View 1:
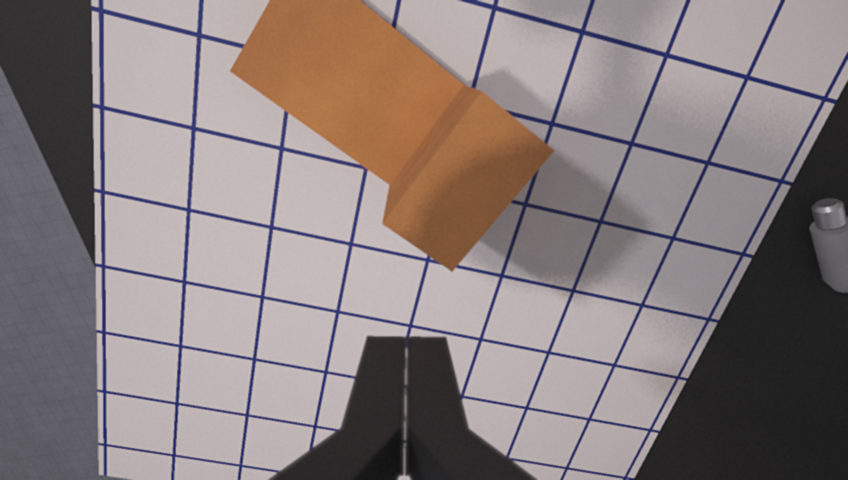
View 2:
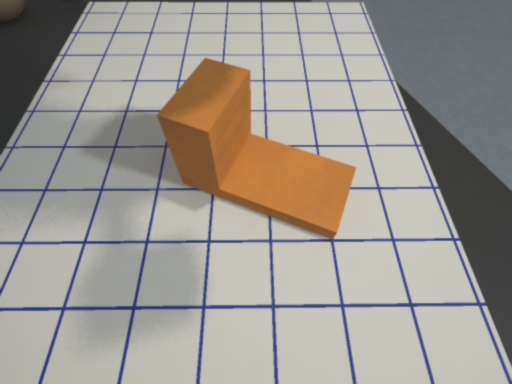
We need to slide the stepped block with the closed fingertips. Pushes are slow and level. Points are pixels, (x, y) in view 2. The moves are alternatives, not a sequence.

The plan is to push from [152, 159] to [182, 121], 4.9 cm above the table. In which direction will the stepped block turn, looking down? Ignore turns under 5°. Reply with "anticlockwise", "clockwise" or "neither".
clockwise

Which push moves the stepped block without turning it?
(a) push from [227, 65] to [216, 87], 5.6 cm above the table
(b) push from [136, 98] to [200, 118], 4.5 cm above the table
(b)

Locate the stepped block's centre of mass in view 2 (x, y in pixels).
[238, 148]
